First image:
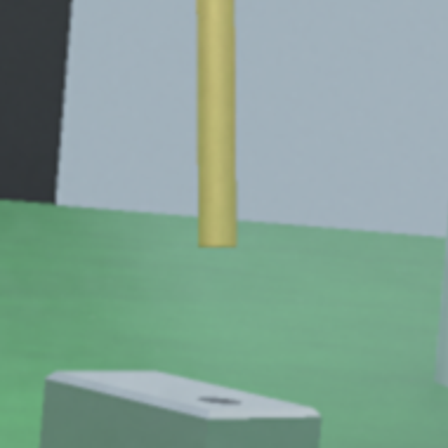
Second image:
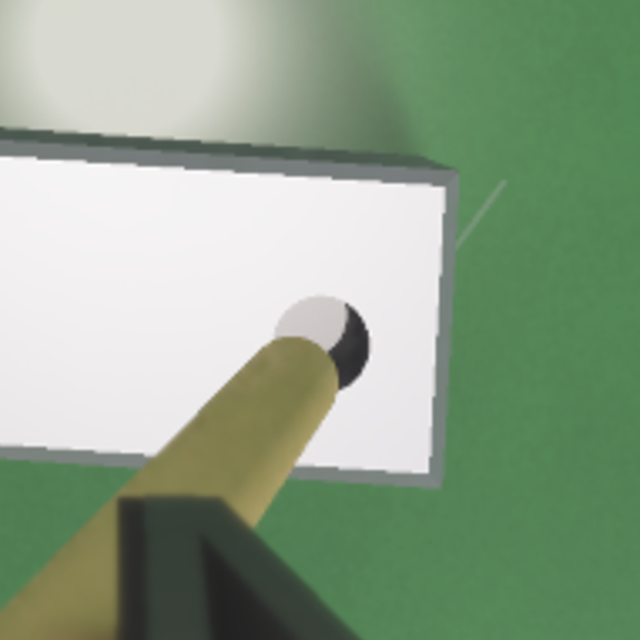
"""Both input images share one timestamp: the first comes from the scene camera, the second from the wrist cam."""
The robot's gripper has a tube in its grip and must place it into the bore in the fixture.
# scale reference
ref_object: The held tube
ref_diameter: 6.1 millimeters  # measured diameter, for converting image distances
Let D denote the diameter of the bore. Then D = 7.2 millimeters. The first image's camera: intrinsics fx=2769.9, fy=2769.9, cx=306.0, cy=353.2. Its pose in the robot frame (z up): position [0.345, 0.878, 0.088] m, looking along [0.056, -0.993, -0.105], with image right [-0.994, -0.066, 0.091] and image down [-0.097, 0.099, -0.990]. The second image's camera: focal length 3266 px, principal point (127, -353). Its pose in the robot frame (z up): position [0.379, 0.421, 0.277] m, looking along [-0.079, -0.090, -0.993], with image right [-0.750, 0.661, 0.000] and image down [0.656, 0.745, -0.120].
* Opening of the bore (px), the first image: (219, 400)
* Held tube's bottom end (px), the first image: (217, 246)
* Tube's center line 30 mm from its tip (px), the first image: (216, 55)
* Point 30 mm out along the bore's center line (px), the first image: (236, 210)
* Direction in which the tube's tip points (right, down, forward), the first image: [0.01, 1.00, 0.01]
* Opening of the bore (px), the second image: (321, 344)
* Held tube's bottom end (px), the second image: (292, 382)
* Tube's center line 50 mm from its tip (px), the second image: (208, 487)
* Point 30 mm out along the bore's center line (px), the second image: (349, 388)
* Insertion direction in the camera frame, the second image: [0.00, 0.12, 0.99]
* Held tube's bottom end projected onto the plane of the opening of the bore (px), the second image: (276, 348)
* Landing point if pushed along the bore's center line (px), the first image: (204, 397)
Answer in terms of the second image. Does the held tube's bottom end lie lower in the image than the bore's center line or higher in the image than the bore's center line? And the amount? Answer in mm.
0 mm
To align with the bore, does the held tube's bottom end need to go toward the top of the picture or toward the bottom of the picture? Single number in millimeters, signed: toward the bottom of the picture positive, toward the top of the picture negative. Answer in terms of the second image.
0
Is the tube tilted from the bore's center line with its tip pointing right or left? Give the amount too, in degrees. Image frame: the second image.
Right, 8°
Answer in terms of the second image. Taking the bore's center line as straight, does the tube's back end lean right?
No
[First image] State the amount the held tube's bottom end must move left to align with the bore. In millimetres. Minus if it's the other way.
-2
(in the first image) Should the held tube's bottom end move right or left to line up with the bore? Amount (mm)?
Right, 2 mm
